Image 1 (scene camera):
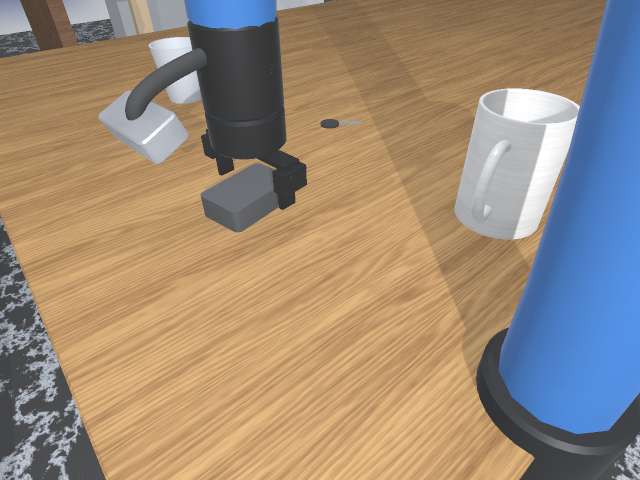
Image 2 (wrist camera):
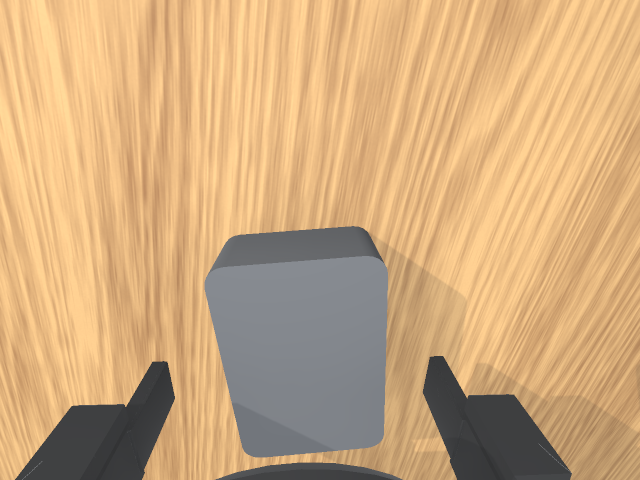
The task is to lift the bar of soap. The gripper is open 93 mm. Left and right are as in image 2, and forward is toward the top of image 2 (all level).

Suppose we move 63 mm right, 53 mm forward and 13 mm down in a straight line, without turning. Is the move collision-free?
No
